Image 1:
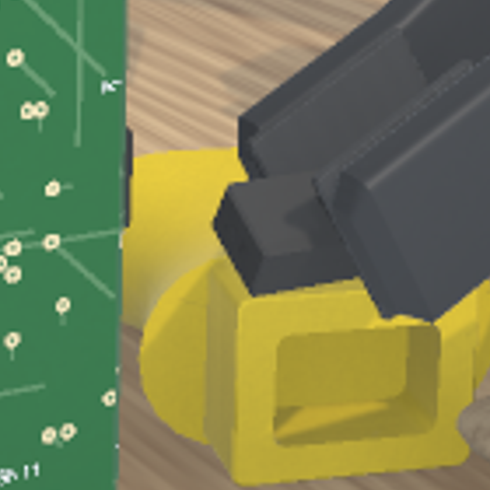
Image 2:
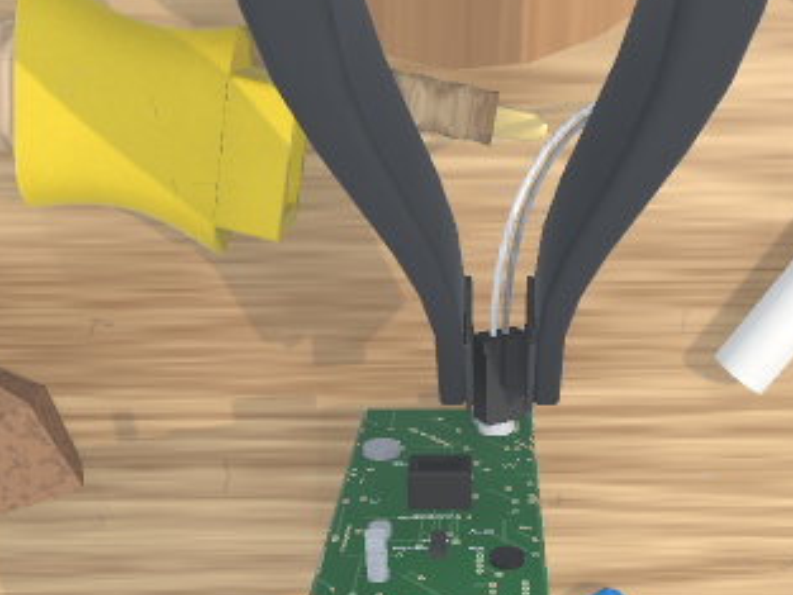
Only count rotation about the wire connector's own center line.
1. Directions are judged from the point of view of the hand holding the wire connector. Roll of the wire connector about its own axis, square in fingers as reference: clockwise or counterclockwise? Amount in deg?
counterclockwise, 30°

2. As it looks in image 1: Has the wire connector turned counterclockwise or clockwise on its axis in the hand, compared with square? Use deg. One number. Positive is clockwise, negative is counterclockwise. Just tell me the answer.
30
